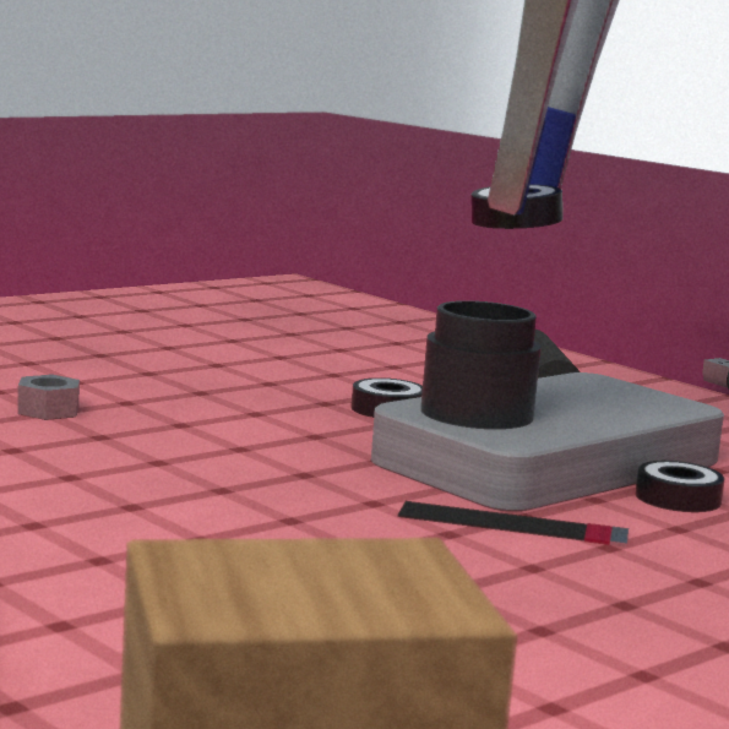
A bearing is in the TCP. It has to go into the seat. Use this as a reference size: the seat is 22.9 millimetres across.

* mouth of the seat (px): (486, 310)
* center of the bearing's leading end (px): (517, 220)
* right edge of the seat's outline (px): (530, 314)
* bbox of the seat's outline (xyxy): [443, 301, 530, 319]
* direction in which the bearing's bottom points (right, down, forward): [0.04, 0.95, 0.29]
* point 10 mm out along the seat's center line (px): (490, 272)
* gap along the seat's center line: 26.6 mm
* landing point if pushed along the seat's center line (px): (506, 326)
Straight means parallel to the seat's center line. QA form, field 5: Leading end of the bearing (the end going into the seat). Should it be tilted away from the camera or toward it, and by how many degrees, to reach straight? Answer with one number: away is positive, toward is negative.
-2°
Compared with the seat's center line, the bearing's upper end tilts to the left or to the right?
left
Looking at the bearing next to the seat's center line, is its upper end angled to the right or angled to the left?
left
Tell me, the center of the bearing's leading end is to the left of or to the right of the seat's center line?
right
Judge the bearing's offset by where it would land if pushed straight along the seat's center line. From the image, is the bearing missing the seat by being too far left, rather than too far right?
No
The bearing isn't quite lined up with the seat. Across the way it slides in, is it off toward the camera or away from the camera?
toward
